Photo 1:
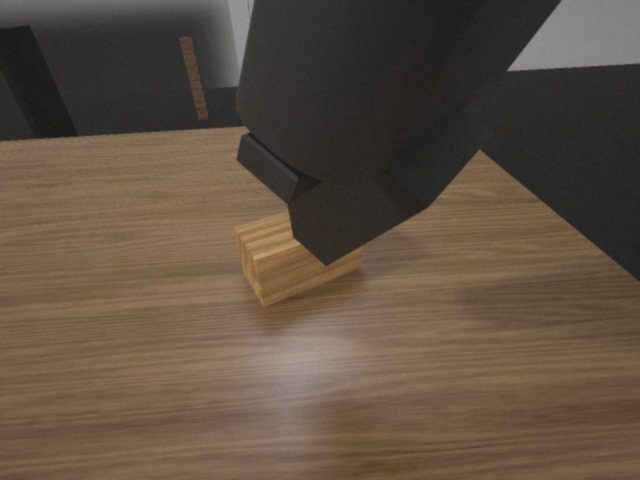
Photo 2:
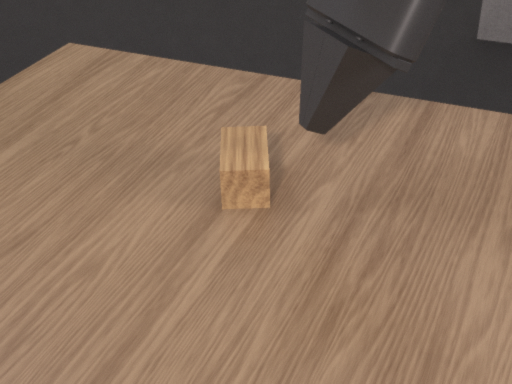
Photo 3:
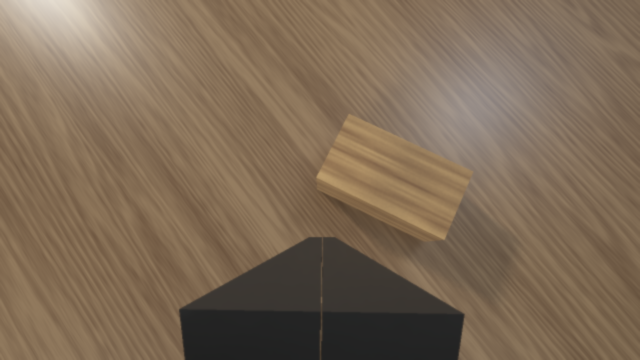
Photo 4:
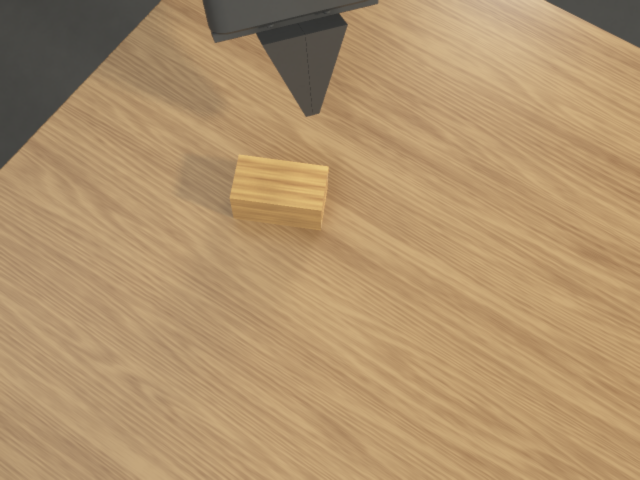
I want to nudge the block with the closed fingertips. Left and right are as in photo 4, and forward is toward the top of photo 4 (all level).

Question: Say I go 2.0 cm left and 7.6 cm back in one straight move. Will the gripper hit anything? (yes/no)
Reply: no
